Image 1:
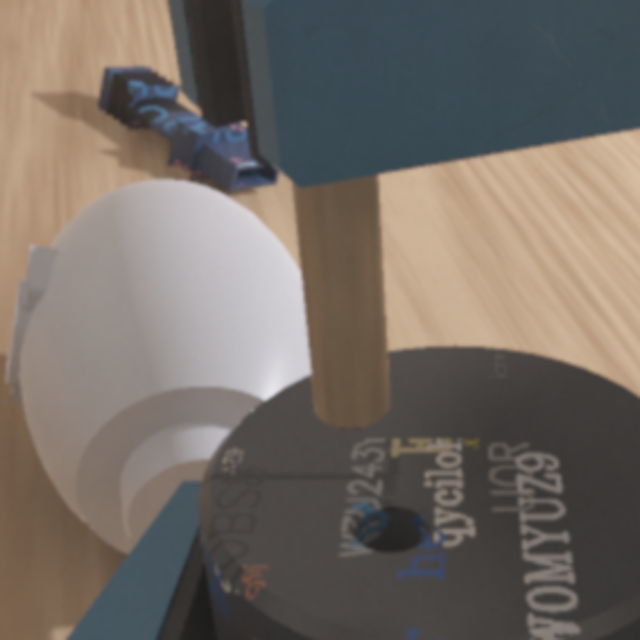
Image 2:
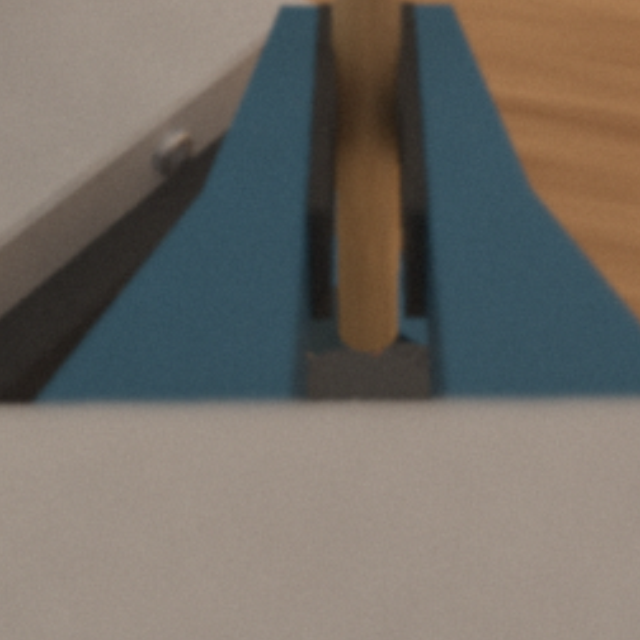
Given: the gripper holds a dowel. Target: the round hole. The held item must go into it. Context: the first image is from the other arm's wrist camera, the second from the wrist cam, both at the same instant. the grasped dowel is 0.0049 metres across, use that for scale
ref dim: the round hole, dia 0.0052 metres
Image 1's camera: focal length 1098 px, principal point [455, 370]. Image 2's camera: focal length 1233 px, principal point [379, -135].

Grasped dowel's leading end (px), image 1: [353, 411]
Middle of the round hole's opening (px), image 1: [391, 524]
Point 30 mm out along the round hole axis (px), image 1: [376, 109]
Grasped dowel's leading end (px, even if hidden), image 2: [368, 333]
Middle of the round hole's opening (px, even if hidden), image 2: [364, 444]
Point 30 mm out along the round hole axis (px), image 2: [382, 180]
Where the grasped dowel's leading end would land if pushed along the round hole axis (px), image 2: [362, 418]
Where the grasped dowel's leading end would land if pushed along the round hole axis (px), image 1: [360, 539]

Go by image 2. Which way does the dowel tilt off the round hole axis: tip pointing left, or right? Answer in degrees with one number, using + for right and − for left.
3.0

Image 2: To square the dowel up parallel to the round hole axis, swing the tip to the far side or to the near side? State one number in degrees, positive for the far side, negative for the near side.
2.2

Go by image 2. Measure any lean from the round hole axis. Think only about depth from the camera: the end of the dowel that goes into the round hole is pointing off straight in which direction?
Toward the camera

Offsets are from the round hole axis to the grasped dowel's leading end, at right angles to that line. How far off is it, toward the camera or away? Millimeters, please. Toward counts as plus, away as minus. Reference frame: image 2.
-2.6 mm

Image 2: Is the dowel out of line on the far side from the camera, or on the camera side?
On the far side from the camera, 2.6 mm.

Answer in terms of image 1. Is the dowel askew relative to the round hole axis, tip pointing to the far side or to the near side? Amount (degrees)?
Far side, 3.6°

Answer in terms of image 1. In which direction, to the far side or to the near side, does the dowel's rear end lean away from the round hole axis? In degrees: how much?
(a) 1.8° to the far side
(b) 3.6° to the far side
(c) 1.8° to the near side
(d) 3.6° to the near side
d
